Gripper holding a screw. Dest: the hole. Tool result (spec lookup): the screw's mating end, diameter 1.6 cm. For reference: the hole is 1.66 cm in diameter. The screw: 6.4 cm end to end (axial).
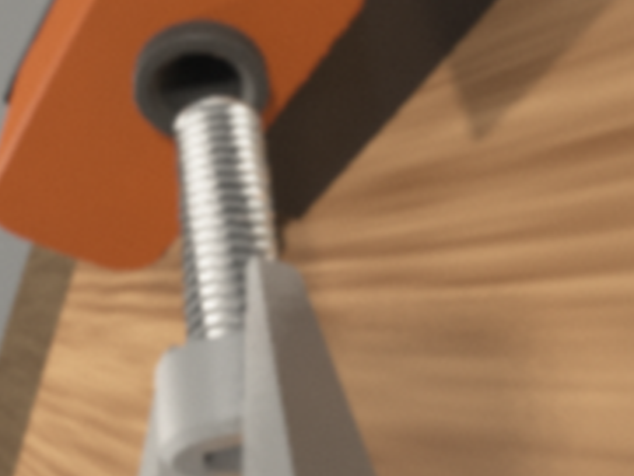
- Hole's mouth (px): (201, 93)
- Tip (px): (218, 125)
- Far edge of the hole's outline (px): (201, 126)
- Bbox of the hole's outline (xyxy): [157, 57, 244, 126]
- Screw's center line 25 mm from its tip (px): (228, 237)
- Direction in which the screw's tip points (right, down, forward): [-0.10, -0.73, 0.68]
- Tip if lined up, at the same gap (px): (200, 117)
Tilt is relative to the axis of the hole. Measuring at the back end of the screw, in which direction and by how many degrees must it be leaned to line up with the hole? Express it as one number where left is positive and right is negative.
+3°
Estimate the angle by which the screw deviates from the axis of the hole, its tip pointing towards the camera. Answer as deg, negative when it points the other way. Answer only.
7
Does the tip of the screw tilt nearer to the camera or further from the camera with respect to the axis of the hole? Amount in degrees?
Nearer, 7 degrees
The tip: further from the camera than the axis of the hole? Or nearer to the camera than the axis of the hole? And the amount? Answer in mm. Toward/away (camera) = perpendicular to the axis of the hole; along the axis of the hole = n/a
Further, 2 mm
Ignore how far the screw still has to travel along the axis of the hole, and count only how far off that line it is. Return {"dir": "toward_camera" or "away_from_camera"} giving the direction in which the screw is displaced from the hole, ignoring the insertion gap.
{"dir": "away_from_camera"}
